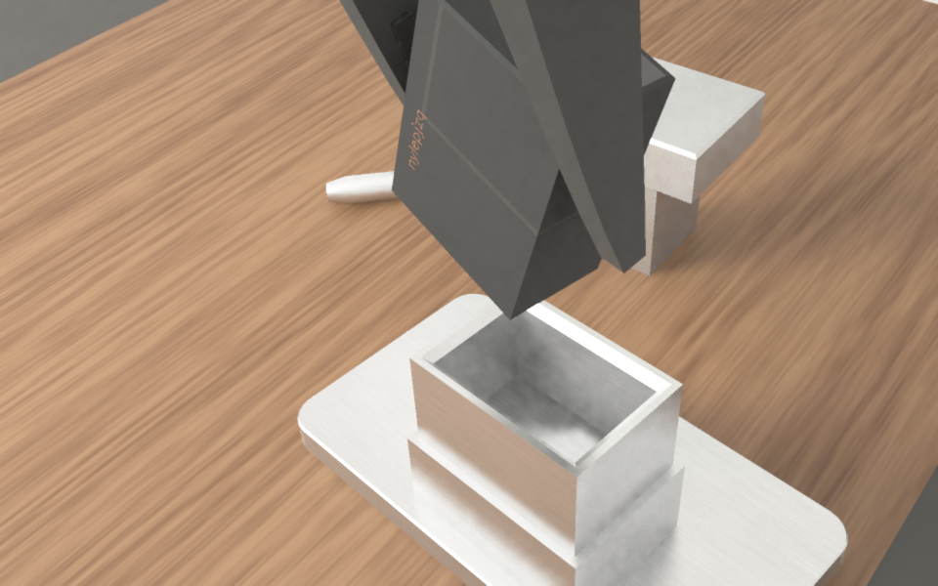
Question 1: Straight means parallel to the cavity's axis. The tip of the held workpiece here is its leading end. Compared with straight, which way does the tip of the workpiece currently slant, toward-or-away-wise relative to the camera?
Away from the camera
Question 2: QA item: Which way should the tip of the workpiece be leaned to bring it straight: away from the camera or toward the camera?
The tip should be leaned 12° toward the camera.
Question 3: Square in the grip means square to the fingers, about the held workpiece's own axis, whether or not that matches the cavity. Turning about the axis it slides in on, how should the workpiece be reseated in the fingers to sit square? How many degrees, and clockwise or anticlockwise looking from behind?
3 degrees clockwise
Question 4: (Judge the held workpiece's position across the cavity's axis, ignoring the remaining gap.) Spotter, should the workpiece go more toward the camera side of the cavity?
Yes
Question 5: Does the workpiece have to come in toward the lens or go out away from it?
in
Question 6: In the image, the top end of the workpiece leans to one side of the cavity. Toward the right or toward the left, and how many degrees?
Toward the right, 12°
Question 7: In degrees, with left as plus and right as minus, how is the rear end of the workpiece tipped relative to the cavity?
-12°
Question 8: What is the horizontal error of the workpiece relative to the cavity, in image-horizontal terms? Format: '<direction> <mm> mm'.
left 9.9 mm
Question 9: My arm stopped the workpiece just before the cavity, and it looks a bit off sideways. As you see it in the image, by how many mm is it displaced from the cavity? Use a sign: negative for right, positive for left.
+9.9 mm
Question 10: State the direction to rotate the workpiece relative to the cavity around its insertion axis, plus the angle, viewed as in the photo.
counterclockwise, 5°
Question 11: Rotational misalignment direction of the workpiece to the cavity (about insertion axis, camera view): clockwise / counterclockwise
clockwise
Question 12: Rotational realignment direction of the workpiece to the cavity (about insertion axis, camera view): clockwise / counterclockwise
counterclockwise
